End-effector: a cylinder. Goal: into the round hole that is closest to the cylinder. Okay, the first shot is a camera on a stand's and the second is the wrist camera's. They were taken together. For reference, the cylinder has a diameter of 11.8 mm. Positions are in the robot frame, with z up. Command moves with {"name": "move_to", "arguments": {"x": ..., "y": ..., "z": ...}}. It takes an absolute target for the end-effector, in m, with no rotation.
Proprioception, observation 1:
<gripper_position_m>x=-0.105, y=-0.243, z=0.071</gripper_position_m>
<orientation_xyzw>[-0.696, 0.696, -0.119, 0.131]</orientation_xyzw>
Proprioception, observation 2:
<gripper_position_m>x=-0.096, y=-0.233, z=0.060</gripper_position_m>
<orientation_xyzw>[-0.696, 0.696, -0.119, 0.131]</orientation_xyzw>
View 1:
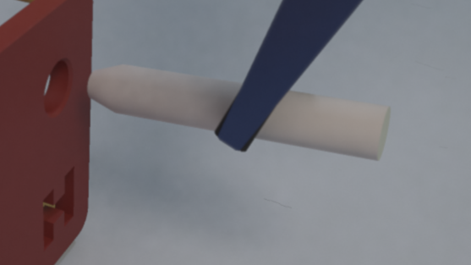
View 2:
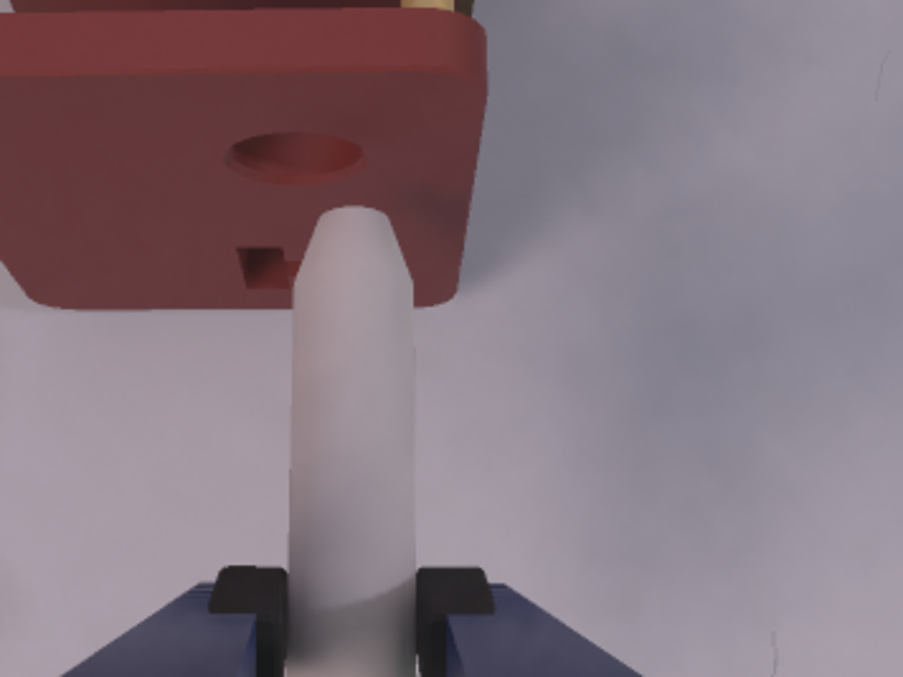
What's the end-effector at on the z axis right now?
0.060 m
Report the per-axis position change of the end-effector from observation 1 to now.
x=0.009, y=0.010, z=-0.011
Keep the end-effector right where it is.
{"name": "move_to", "arguments": {"x": -0.096, "y": -0.233, "z": 0.060}}
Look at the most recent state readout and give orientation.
[-0.696, 0.696, -0.119, 0.131]
